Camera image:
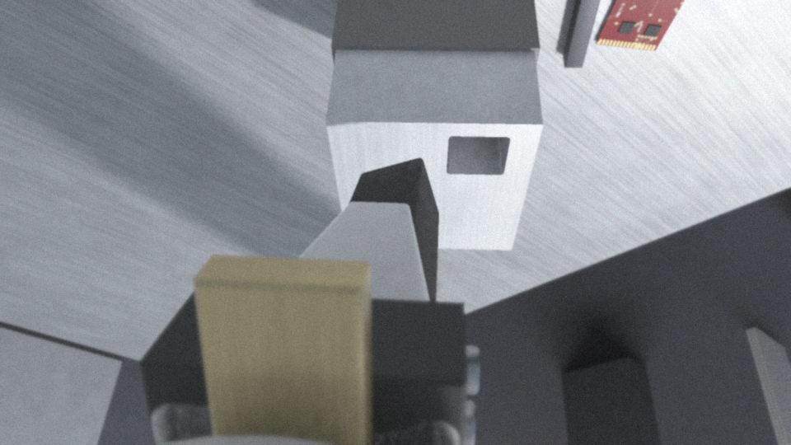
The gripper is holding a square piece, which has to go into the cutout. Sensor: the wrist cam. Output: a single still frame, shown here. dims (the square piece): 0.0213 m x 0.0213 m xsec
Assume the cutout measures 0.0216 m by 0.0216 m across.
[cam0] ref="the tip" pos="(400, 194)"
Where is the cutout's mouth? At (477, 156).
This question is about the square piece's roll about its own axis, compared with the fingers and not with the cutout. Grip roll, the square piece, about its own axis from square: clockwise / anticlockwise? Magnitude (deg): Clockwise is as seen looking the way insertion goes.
18° anticlockwise
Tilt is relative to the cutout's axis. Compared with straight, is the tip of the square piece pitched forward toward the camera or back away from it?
The tip is pitched back away from the camera.
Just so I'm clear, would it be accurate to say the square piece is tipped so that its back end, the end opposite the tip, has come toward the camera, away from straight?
Yes
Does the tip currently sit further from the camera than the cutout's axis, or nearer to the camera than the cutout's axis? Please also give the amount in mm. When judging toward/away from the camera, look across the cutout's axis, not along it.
11 mm nearer
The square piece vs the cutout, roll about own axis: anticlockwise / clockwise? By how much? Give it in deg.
18° anticlockwise
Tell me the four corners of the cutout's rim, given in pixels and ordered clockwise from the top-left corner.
(448, 135), (511, 137), (503, 175), (446, 174)
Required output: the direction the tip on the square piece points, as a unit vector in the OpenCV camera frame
[0.08, -0.39, 0.92]
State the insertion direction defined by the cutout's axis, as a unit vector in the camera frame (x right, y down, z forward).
[0.05, -0.83, 0.55]
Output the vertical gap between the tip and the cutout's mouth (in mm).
26
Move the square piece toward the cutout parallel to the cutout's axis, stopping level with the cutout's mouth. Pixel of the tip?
(403, 135)
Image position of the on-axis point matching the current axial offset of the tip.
(479, 214)
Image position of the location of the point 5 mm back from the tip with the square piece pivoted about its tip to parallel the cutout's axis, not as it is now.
(399, 206)
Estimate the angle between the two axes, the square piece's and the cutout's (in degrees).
34
